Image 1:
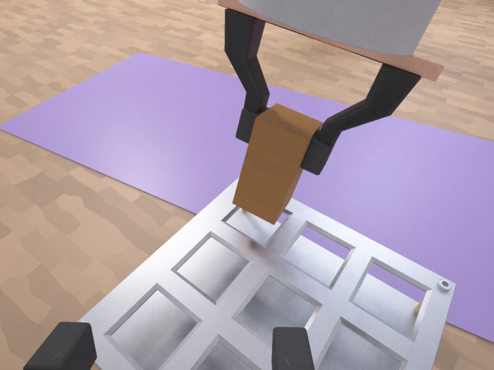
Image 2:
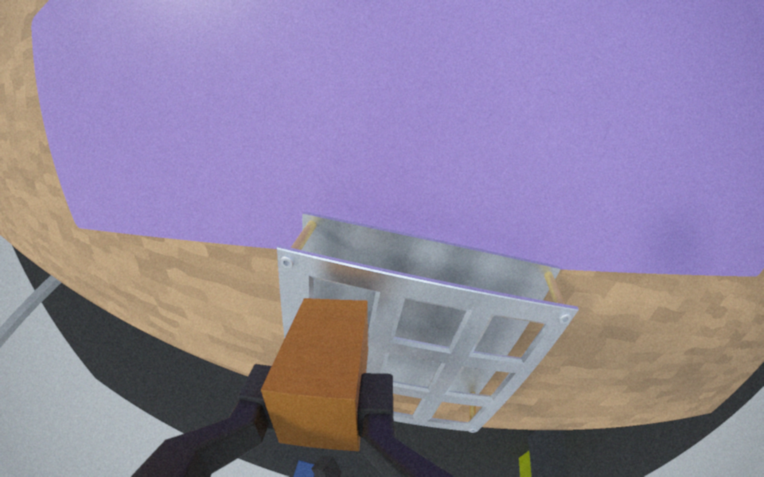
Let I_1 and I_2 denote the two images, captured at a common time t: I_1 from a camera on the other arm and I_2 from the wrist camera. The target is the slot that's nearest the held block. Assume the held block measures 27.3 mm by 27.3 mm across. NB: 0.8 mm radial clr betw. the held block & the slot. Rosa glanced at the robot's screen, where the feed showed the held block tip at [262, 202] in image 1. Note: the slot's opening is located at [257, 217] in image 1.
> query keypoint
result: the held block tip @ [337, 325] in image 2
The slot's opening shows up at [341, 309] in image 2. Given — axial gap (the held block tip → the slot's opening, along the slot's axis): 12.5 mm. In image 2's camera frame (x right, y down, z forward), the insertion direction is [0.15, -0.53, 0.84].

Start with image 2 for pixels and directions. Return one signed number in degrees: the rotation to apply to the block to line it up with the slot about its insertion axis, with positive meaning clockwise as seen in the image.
9

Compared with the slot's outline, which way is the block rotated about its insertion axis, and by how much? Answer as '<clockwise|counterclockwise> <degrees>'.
counterclockwise 9

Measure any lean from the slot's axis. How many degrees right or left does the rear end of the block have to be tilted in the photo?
3° left.

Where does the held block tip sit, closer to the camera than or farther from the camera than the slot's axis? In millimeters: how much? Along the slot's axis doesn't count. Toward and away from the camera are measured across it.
2.5 mm closer

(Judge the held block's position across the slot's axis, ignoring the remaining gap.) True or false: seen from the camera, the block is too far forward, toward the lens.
True

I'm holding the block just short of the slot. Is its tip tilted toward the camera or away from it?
Away from the camera.

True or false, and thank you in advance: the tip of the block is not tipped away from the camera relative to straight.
False
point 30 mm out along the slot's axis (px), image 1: [259, 183]
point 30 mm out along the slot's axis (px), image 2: [323, 358]
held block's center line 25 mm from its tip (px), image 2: [327, 362]
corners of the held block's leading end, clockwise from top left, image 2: [304, 297], [367, 300], [368, 350], [310, 347]
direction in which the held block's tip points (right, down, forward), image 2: [0.02, -0.32, 0.95]
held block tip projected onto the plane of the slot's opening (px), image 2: [343, 306]
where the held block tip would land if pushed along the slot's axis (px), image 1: [261, 215]
